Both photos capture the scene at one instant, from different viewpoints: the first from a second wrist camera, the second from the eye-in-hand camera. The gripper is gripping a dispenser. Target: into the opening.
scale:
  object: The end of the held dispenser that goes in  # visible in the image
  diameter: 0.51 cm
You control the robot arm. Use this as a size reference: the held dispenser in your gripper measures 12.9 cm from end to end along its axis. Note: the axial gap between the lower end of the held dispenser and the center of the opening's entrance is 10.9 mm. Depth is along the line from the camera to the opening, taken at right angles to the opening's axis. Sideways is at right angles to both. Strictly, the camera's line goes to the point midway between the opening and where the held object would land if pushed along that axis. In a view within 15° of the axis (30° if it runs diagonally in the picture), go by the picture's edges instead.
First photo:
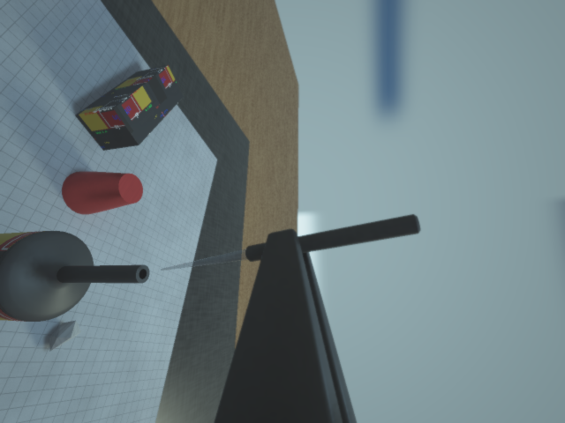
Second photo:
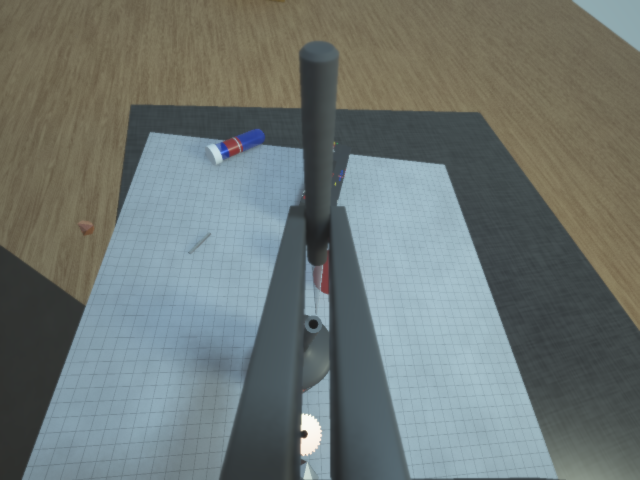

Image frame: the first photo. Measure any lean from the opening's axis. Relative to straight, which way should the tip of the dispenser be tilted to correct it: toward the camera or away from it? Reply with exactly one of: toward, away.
toward
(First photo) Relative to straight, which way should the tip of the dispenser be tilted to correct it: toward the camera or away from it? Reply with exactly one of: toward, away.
toward
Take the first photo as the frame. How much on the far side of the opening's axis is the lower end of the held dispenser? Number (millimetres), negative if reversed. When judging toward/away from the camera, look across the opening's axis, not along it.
0.7
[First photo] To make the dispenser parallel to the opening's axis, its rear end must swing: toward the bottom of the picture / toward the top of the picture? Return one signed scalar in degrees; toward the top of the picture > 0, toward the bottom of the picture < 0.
-7
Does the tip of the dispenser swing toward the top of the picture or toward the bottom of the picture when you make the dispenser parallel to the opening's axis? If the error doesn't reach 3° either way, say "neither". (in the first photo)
up
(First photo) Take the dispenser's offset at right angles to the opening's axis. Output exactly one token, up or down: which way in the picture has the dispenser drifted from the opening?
up
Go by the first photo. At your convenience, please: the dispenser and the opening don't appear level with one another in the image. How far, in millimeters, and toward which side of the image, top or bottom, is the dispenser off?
Toward the top, 2.2 mm
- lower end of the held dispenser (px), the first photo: (161, 269)
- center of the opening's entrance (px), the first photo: (143, 274)
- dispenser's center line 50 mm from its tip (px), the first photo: (240, 255)
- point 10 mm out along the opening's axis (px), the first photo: (158, 273)
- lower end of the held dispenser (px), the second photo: (316, 314)
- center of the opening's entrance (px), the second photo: (313, 324)
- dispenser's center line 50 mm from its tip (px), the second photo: (317, 265)
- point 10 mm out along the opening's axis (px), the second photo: (316, 318)
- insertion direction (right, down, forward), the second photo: [-0.19, 0.52, 0.83]
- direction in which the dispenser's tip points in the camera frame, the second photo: [-0.02, 0.60, 0.80]
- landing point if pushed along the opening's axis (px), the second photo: (313, 320)
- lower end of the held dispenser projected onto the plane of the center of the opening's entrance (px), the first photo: (144, 269)
